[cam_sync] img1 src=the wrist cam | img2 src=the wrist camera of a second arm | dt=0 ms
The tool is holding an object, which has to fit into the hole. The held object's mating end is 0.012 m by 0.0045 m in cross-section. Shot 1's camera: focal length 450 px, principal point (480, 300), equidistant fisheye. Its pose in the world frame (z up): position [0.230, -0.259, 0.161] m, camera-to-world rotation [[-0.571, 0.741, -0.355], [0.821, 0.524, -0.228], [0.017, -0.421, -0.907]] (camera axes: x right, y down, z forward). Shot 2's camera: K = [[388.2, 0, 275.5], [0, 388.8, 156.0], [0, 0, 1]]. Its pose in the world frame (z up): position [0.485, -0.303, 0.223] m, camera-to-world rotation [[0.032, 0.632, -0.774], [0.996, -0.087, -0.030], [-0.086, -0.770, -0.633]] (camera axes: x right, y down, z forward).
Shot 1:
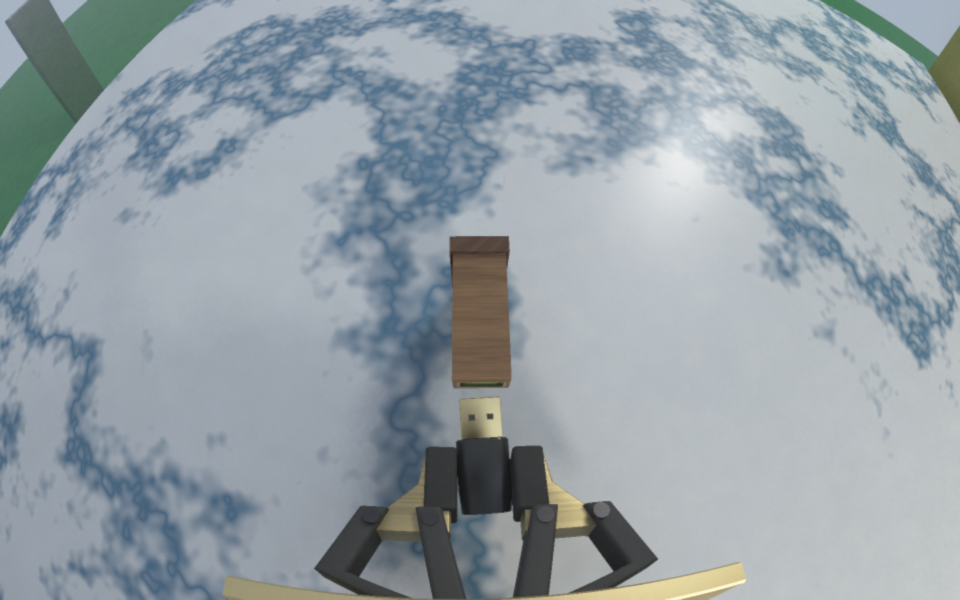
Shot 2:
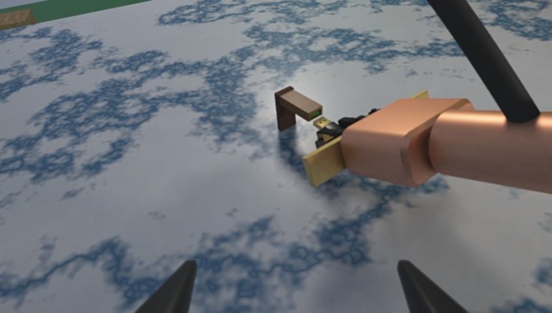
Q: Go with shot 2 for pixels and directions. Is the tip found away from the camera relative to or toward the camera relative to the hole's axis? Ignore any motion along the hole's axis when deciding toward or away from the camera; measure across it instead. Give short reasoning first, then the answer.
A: Shot 2: tip at (317, 120), hole at (315, 113)
Shot 1: tip at (479, 398), hole at (481, 384)
Let g be the gap along the axis, d the offset away from shot 2's camera, and s the offset downward in shot 2
s ≈ 4.0 mm
In shot 2 it looks 4.3 mm out along the axis: 0.78 g + 0.63 d = 4.3
In shot 1 it looks -0.7 mm across the axis (right is positive): 0.68 d - 0.73 s = -0.7
Solving: g = 2.9 mm, d = 3.3 mm
Answer: Away
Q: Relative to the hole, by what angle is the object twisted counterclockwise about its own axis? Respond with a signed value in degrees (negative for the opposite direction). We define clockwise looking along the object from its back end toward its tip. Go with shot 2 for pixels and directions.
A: -1
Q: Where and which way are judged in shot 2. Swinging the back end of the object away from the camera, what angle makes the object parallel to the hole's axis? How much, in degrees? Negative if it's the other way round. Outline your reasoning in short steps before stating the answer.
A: Tip at (317, 120)
10 mm back along its center line: (326, 125)
If it were straight, that would be at (325, 125)
The difference has a component of 0.8 px away from the camera
At about 0.7 px/mm, that's 0.8 / 0.7 = 1.1 mm
Its back end leans asin(1.1 / 10) = 6° that way, so its tip points toward the camera
Answer: -6
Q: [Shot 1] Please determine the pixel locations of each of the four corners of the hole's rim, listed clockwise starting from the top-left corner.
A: (459, 382), (504, 382), (502, 386), (459, 387)
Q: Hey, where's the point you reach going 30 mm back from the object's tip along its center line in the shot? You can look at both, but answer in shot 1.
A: (485, 499)
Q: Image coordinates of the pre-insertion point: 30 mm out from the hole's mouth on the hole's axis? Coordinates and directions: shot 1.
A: (483, 489)
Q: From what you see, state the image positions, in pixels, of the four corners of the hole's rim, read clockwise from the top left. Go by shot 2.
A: (310, 114), (321, 108), (321, 113), (310, 119)
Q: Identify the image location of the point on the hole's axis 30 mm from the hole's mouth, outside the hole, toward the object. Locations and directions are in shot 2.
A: (340, 128)
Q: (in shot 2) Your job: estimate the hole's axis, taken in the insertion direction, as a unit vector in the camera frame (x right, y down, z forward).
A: [-0.61, -0.46, 0.65]
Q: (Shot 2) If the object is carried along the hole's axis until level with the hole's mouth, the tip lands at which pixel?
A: (315, 119)
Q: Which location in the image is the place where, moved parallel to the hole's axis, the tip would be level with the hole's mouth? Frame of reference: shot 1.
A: (479, 388)
